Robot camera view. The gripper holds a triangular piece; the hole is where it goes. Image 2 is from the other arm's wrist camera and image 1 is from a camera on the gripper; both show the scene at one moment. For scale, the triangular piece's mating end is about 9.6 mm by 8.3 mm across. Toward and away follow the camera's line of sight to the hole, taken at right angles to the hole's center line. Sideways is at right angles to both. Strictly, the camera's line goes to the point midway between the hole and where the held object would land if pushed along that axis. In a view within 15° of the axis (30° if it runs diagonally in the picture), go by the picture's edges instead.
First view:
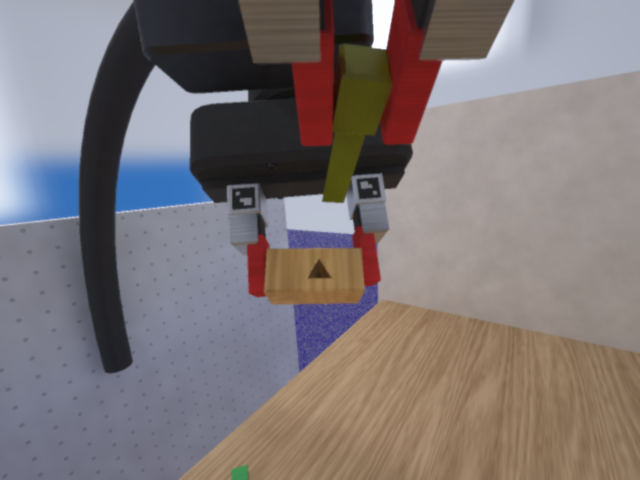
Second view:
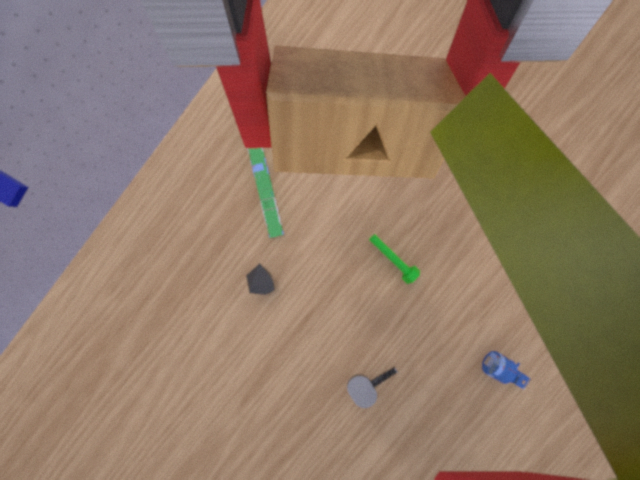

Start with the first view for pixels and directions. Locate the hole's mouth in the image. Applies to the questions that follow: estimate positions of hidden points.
(319, 271)
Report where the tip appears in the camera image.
(332, 197)
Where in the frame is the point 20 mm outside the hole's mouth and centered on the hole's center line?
(319, 255)
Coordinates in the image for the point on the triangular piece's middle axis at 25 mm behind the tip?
(342, 156)
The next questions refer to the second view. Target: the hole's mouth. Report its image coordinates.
(370, 149)
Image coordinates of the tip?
(468, 114)
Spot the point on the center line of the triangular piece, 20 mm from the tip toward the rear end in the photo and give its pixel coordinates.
(545, 222)
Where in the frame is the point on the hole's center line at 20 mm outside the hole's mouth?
(380, 206)
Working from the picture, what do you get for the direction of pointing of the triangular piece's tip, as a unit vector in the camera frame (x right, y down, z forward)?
[-0.12, -0.82, 0.56]
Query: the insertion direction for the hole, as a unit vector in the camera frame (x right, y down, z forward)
[-0.03, -0.83, 0.56]
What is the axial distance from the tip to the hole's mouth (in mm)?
25
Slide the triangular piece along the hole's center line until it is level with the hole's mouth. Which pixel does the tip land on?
(428, 40)
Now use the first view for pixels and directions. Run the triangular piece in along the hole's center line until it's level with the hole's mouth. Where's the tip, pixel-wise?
(330, 225)
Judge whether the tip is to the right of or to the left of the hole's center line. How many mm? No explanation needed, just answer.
4 mm right
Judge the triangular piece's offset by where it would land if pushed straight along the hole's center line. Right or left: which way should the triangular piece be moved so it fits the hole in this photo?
left
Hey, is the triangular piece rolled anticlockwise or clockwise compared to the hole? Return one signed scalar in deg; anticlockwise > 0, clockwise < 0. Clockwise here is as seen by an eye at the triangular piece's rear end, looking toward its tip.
-0.2
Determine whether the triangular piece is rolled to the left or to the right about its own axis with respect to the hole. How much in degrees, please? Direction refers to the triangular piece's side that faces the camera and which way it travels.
0.2° left
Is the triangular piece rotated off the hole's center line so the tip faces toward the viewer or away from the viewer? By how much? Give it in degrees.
0.8° toward
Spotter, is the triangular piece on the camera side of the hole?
No
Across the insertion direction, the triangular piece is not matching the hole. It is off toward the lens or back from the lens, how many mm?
Back from the lens, 26 mm.
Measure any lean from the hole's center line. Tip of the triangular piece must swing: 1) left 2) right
2
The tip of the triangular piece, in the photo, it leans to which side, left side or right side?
left
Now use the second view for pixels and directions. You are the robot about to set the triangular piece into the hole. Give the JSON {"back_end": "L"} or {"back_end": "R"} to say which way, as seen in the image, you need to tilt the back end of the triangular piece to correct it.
{"back_end": "L"}
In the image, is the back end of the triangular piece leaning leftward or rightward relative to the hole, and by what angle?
Rightward, 4.8°
